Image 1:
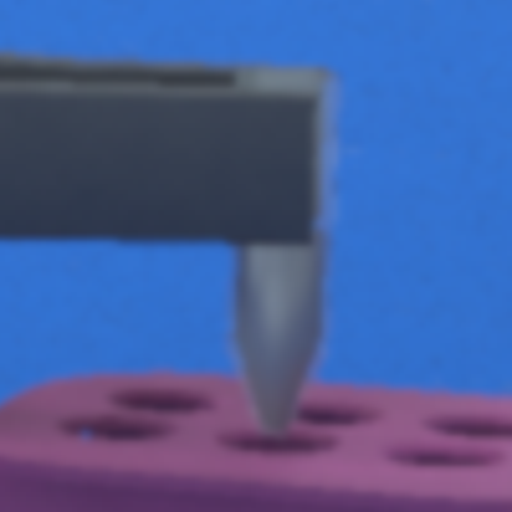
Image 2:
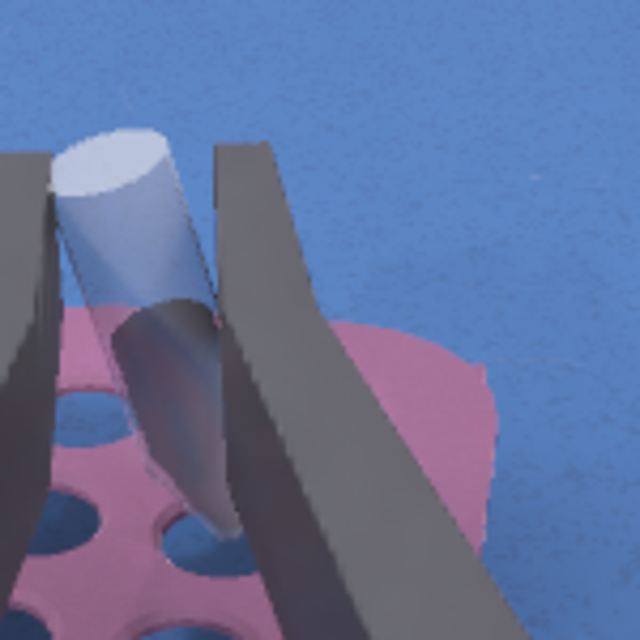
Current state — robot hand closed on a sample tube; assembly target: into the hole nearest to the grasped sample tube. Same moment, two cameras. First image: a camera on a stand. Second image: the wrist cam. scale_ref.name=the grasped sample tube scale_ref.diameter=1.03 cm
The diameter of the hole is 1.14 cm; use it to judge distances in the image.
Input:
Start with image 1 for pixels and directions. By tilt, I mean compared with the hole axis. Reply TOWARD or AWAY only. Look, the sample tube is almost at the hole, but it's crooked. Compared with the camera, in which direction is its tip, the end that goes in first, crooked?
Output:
TOWARD
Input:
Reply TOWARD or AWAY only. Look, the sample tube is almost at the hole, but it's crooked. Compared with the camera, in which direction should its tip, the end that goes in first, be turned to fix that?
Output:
AWAY
